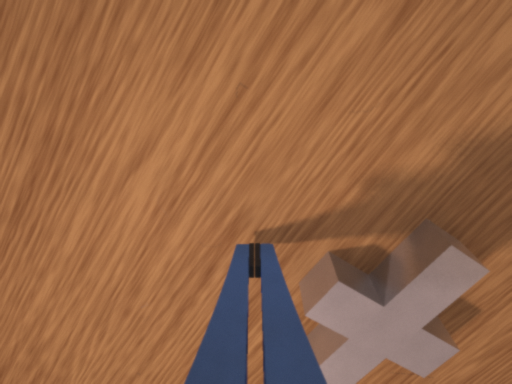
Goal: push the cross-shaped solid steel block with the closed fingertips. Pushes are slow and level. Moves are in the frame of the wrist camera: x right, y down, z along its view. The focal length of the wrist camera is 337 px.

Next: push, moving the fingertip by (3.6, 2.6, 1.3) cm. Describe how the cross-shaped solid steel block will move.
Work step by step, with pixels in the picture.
The push goes from (254, 248) to (333, 301).
In the picture, it goes mostly right.
The center of mass is at (377, 315). Projected to the push's height, it's at (374, 309).
The push's line passes below the center of mass.
Pushing right, below the center of mass, turns it counterclockwise.
Answer: It slides, and turns counterclockwise by about 5° (seen from above).

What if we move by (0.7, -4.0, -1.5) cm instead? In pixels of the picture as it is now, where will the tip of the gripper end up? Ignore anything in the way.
(273, 150)

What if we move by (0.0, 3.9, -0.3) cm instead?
(254, 344)

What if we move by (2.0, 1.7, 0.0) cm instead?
(301, 288)

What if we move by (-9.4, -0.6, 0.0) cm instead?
(33, 235)
